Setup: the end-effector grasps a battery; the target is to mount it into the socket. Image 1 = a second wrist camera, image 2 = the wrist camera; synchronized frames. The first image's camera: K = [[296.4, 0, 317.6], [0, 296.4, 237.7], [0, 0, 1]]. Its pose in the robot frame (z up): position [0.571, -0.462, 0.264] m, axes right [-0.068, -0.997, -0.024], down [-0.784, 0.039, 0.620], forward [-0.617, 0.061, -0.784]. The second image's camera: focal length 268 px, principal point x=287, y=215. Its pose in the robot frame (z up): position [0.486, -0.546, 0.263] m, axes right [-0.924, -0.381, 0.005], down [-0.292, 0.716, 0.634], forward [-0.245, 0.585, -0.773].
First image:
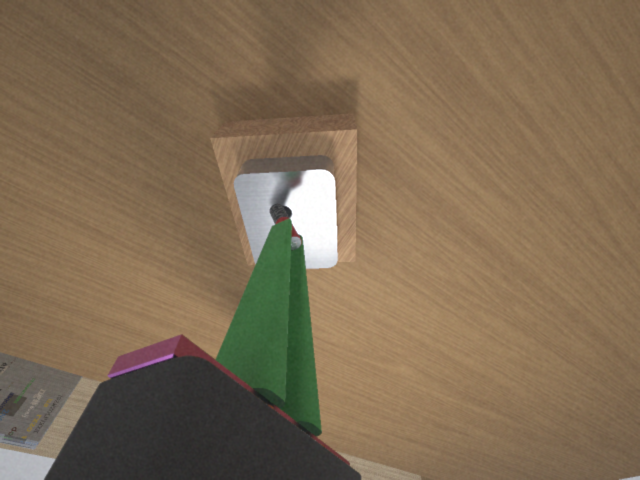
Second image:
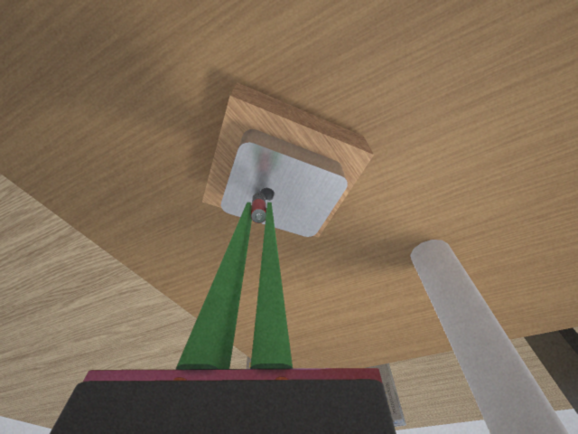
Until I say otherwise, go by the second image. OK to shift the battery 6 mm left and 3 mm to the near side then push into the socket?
Not yet. That move goes the wrong way. Tilt the battery's back end 2 degrees left and 22 degrees to the far side, pivoting on its tip. Shift the battery 6 mm right and 3 mm to the near side. Then slide it straight in.
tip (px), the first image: x=276, y=210
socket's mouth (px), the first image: x=283, y=213
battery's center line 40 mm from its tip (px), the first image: x=291, y=239
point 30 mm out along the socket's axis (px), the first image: x=278, y=238
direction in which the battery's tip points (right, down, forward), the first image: [-0.34, -0.53, 0.78]
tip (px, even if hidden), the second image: x=258, y=198
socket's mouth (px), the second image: x=266, y=194
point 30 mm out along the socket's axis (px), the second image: x=264, y=218
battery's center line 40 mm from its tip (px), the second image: x=258, y=214
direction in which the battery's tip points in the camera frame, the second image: [-0.10, -0.31, 0.94]
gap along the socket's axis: 4 mm
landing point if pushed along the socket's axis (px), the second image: x=259, y=196
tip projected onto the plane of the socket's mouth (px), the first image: x=277, y=207
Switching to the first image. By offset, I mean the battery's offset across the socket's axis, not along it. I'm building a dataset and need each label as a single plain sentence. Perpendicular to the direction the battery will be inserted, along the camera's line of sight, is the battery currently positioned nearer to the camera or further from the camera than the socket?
It is positioned nearer to the camera.
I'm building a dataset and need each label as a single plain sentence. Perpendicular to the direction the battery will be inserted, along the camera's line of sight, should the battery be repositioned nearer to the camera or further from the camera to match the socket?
It should be repositioned further from the camera.
